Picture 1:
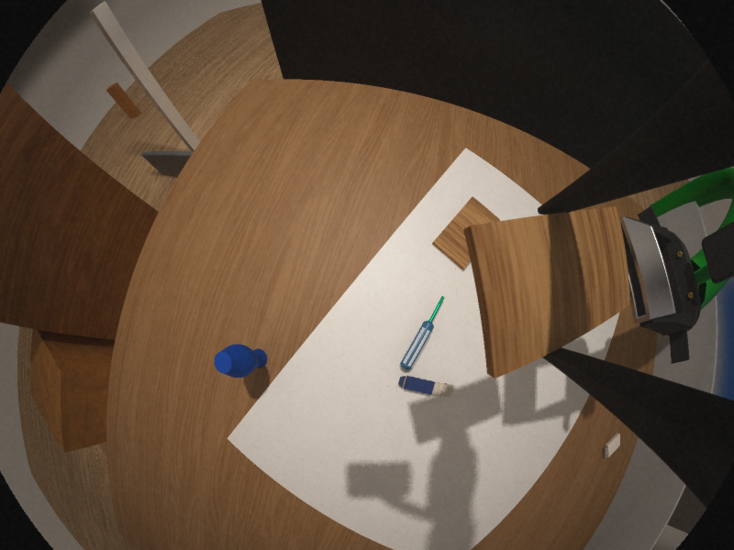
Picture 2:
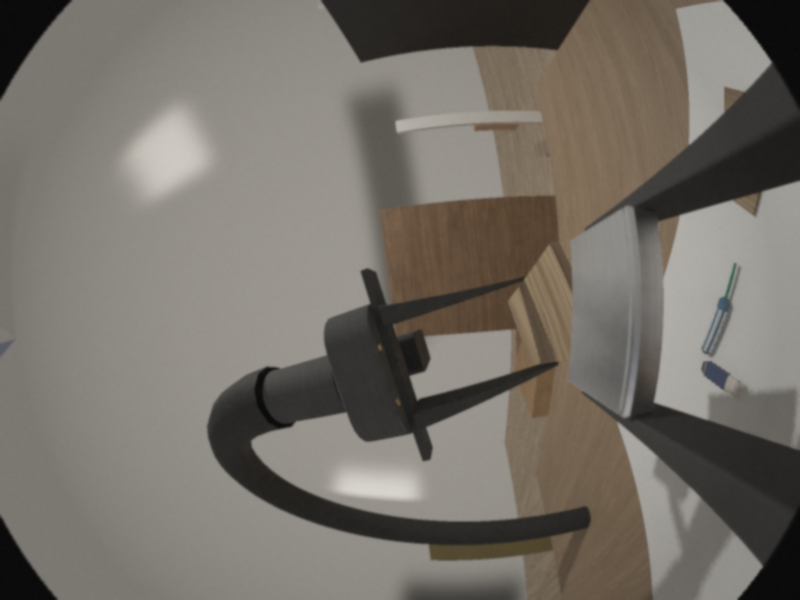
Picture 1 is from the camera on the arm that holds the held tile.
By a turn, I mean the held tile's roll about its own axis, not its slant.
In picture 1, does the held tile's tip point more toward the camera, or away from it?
away
